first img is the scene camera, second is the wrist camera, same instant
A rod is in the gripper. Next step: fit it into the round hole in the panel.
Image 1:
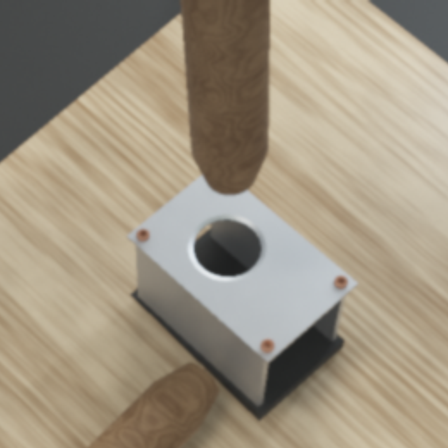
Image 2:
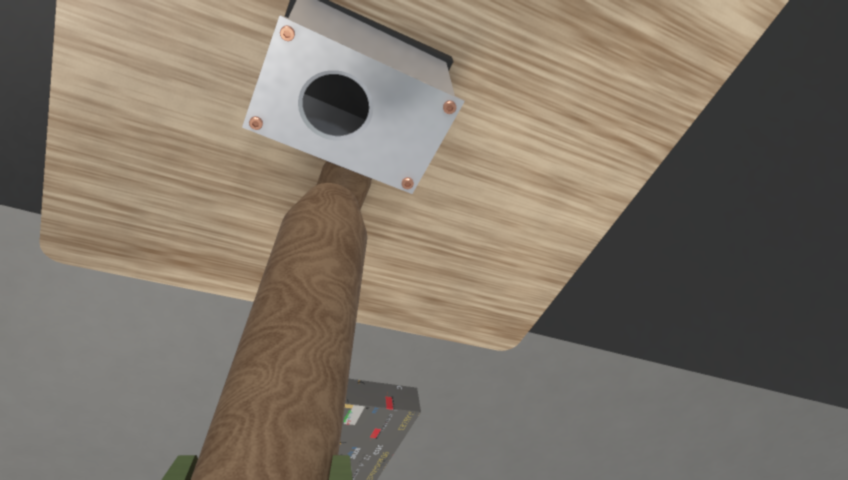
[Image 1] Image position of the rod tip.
(230, 174)

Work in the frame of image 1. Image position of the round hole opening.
(227, 247)

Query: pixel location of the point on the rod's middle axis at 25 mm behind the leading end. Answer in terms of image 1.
(229, 137)

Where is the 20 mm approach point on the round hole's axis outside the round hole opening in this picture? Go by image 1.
(228, 224)

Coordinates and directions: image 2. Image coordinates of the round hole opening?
(335, 106)

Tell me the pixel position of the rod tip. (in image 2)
(331, 206)

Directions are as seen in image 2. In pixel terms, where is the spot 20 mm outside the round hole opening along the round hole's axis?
(333, 124)

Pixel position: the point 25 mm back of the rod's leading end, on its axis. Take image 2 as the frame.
(321, 245)

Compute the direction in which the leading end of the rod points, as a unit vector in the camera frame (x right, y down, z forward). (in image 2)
[0.00, -0.60, 0.80]

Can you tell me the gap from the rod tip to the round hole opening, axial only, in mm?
73.4

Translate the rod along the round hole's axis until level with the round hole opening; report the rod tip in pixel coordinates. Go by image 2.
(341, 125)

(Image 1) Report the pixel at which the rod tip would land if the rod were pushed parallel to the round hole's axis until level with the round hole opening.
(224, 265)

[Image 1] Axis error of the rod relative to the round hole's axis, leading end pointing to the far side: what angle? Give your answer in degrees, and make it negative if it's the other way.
-1

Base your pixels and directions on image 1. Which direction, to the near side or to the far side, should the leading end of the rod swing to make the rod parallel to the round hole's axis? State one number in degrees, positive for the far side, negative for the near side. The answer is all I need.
1

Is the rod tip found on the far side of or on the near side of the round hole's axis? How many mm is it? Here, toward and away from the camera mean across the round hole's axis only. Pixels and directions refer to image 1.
9.9 mm to the near side

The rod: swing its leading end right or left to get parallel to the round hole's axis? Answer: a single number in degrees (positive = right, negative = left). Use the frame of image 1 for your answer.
-3

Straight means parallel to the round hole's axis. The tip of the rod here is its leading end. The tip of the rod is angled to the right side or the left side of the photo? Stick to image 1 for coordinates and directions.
It is angled to the right side.

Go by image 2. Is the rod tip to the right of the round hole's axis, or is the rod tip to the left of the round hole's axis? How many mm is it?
4.0 mm right

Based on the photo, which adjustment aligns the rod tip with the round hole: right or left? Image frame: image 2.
Left
